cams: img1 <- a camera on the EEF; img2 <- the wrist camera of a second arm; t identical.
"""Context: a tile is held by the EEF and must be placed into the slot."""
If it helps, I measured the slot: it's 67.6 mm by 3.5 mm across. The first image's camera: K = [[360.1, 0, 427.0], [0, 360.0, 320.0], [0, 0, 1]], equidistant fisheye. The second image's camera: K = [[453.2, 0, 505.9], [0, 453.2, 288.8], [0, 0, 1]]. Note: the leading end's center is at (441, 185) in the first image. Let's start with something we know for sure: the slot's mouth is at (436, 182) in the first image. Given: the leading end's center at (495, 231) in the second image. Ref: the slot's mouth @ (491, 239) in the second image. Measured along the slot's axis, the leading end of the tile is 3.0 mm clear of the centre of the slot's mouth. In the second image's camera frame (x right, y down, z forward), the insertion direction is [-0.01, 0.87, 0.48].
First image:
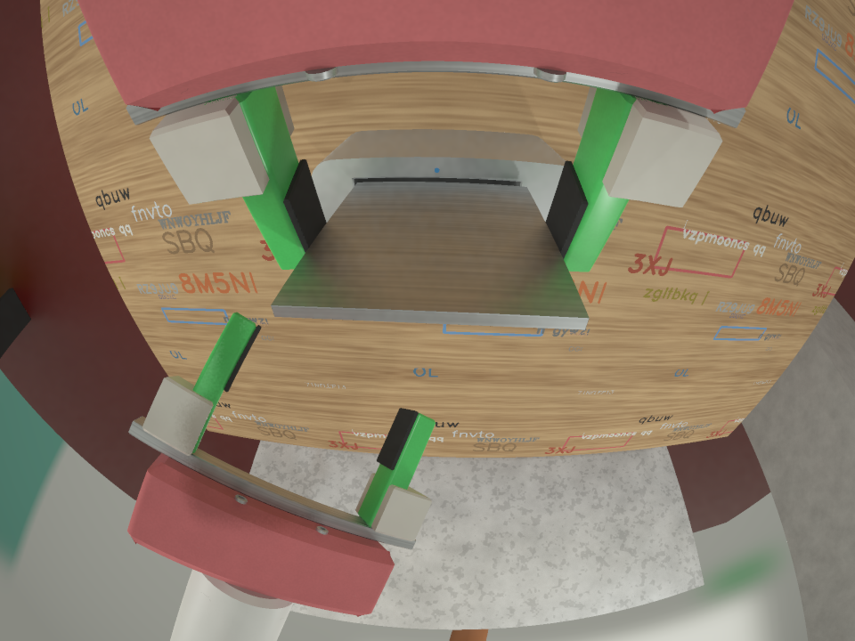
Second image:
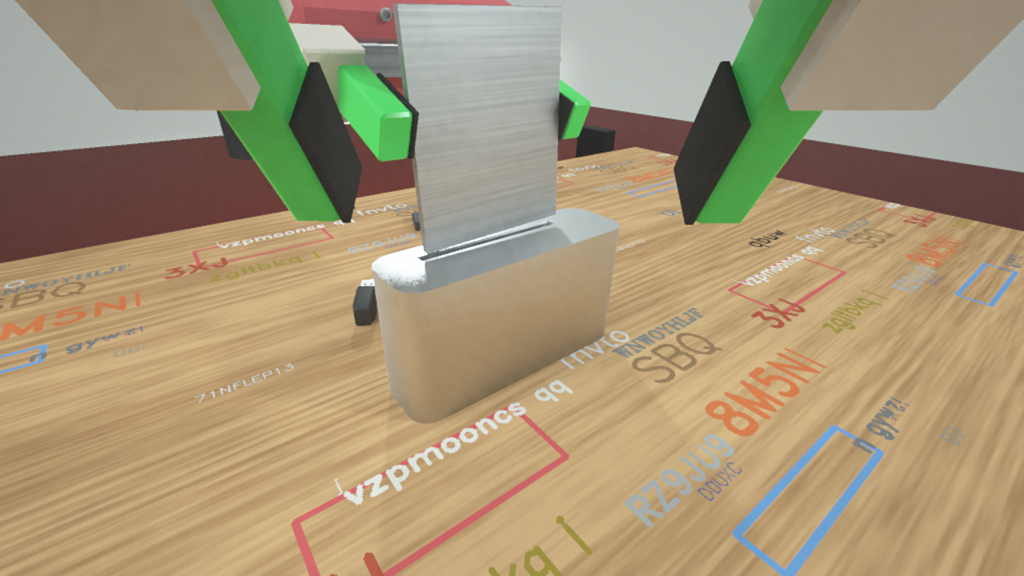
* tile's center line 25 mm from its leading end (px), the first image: (438, 209)
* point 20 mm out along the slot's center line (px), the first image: (435, 200)
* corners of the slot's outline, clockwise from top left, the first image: (353, 179), (520, 182), (519, 190), (354, 187)
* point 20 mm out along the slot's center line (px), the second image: (490, 193)
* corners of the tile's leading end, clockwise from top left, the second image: (423, 251), (550, 212), (555, 214), (427, 254)
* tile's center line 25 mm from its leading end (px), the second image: (492, 173)
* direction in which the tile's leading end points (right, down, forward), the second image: [0.02, 0.87, 0.49]
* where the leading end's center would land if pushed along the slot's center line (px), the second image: (495, 238)
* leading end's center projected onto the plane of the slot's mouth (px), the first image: (441, 183)

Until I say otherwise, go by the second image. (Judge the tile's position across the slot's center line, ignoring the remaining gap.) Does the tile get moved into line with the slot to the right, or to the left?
left

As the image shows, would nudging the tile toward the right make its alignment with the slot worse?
Yes

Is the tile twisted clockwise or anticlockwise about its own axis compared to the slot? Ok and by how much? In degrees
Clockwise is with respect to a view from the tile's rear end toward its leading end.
0 degrees

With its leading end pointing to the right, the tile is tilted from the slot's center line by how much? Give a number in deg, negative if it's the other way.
+2

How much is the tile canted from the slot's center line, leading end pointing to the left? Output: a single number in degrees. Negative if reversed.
-2

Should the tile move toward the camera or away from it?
toward
